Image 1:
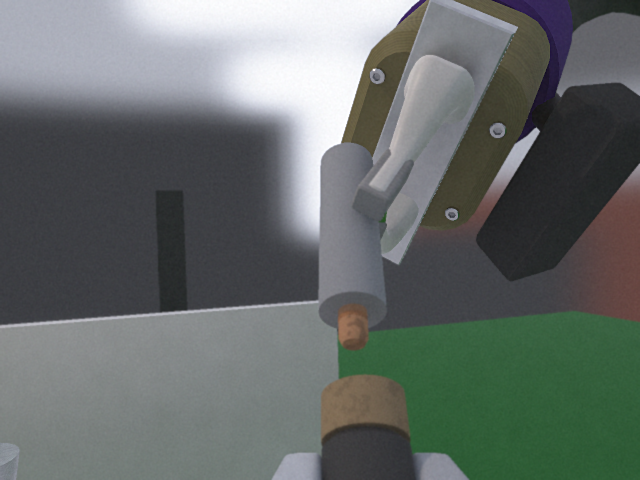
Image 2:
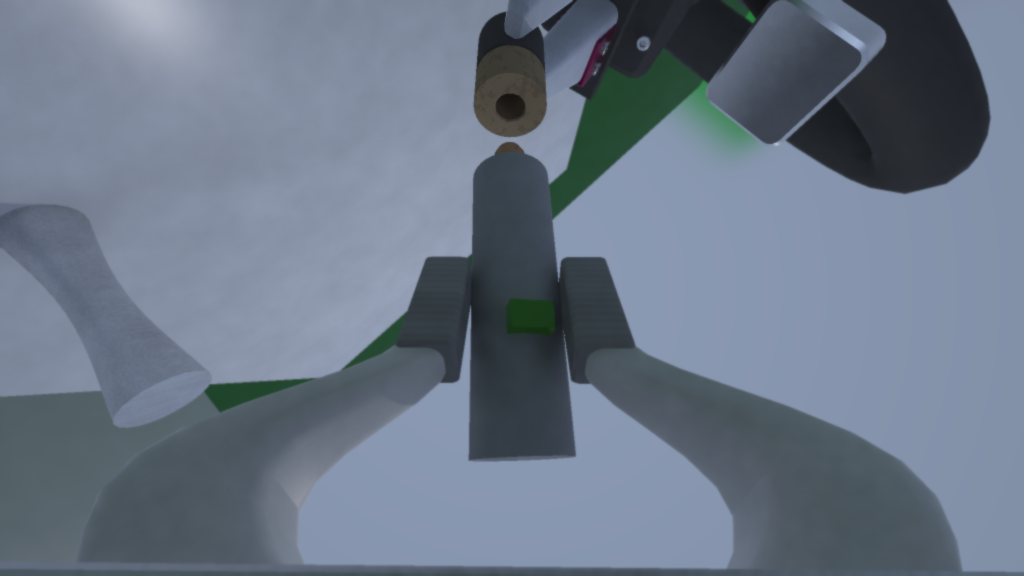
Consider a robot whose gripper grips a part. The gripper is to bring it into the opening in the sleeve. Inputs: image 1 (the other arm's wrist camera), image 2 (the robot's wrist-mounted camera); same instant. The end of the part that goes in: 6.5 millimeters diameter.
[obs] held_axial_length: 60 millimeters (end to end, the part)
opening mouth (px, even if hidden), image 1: [362, 396]
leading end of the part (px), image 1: [353, 344]
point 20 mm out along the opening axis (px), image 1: [357, 314]
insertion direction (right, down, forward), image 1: [0.00, 0.71, -0.70]
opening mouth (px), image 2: [510, 107]
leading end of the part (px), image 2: [509, 150]
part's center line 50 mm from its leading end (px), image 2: [519, 386]
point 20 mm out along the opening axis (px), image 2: [509, 175]
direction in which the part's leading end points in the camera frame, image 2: [-0.03, -0.89, 0.45]
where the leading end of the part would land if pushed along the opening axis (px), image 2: [509, 112]
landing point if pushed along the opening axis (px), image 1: [356, 395]
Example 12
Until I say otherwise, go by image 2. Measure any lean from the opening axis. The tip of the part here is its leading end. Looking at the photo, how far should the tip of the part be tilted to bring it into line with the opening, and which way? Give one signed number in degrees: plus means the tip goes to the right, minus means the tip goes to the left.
2.3°
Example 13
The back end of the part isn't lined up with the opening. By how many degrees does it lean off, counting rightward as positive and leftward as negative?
+2.3°
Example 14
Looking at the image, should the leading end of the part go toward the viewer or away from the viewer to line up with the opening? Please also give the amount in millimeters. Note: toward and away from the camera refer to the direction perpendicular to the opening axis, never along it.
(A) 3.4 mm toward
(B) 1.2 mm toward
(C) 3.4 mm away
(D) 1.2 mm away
B
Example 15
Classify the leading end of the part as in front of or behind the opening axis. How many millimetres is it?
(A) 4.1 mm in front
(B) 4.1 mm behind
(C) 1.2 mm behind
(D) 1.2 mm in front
C
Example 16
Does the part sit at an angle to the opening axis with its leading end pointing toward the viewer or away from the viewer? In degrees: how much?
away, 0.1°
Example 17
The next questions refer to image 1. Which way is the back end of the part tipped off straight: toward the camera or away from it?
The back end is tipped toward the camera.
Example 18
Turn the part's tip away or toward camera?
toward
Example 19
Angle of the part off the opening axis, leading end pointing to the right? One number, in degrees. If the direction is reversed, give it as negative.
-0.7
